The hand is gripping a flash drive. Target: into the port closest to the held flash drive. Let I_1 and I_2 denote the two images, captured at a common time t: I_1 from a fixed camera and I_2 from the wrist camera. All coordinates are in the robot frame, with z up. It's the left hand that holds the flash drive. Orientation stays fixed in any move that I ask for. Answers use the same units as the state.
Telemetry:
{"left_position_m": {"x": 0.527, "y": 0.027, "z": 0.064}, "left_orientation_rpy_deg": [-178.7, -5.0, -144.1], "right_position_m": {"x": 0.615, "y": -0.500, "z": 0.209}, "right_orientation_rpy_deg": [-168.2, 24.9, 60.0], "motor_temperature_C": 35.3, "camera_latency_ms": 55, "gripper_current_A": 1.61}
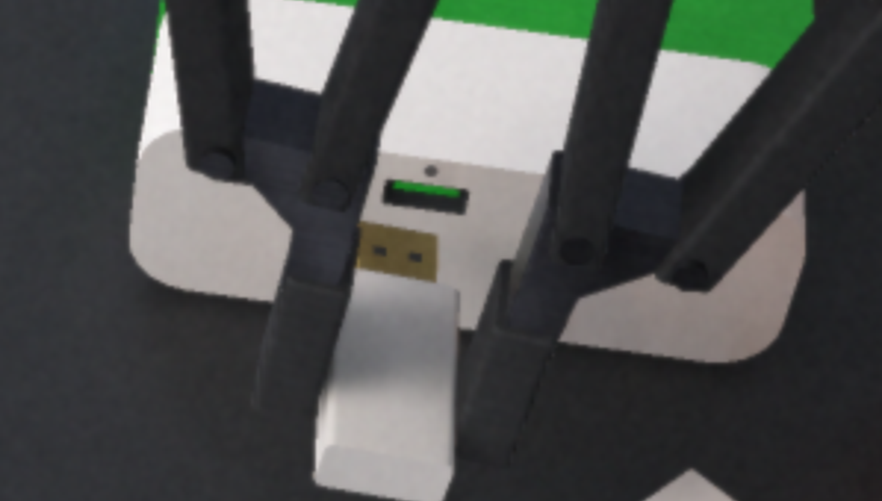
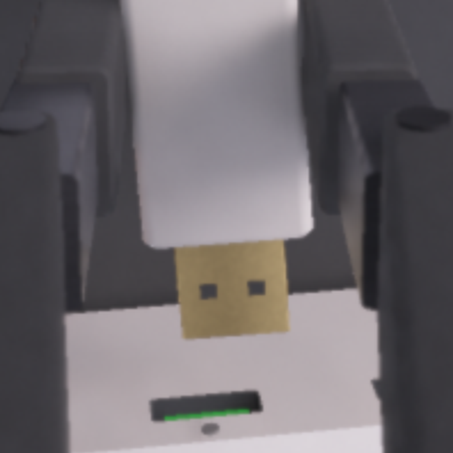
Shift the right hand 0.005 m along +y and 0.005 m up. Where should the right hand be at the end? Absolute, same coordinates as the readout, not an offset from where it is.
{"x": 0.615, "y": -0.495, "z": 0.214}
